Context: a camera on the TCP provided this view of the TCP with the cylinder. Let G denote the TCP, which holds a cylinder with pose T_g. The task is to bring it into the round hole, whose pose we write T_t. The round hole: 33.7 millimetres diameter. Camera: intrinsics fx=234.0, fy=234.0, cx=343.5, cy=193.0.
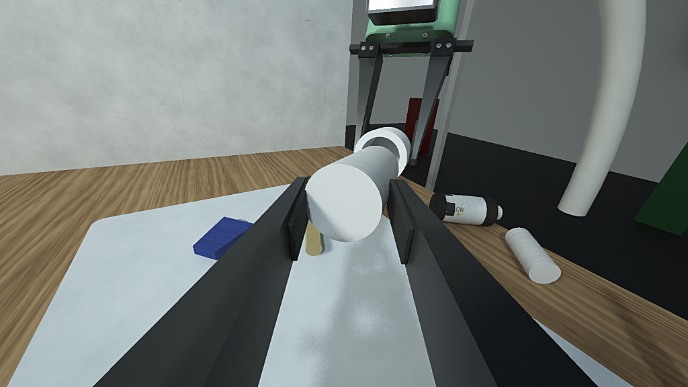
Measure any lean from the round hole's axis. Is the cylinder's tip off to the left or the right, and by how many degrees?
The left, 4°
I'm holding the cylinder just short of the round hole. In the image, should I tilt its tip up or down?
Up
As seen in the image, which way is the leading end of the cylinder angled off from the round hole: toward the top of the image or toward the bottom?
bottom
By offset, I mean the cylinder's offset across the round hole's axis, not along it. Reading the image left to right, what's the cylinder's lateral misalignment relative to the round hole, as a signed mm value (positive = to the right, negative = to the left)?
+7 mm
